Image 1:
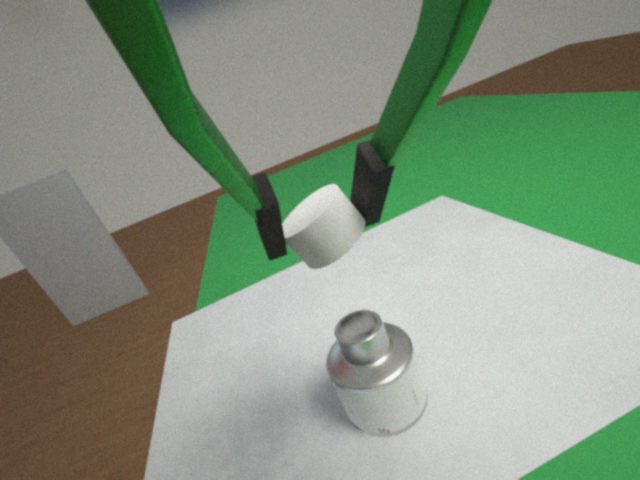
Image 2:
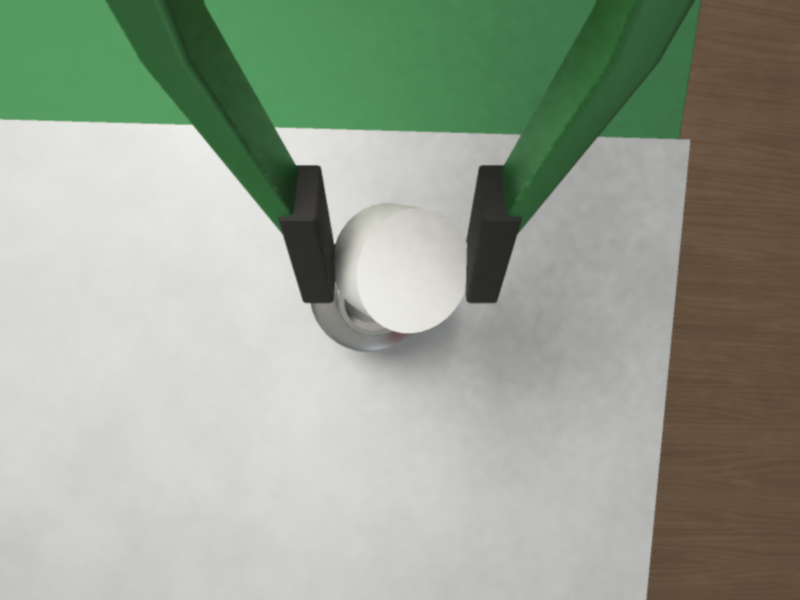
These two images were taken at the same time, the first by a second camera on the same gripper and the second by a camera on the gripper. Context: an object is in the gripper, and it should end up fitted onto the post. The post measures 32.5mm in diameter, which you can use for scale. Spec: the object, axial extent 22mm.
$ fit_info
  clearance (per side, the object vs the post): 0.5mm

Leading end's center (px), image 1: [335, 241]
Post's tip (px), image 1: [357, 325]
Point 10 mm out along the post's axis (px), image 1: [352, 313]
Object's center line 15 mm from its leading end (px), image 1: [316, 220]
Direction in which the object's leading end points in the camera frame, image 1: [0.63, 0.69, 0.37]
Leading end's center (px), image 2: [385, 260]
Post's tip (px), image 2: [373, 302]
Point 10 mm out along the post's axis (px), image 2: [375, 305]
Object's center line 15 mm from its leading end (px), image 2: [405, 268]
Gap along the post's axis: 0.0738 m
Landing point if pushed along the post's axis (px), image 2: [371, 243]
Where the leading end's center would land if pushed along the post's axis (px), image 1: [375, 349]

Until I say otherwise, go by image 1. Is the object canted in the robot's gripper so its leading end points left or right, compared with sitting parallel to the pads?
Right

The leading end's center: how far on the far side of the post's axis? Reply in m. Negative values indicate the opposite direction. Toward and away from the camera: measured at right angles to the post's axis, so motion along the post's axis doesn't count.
-0.0260

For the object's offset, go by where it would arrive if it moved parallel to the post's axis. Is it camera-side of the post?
Yes.

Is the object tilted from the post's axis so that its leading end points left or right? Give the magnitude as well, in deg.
19° right

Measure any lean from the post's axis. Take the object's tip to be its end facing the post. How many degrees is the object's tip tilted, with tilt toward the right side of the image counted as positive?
19°

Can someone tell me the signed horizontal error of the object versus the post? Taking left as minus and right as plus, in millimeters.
+5.4 mm

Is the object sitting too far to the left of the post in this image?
No

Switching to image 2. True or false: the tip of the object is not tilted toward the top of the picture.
False

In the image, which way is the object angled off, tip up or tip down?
Tip up
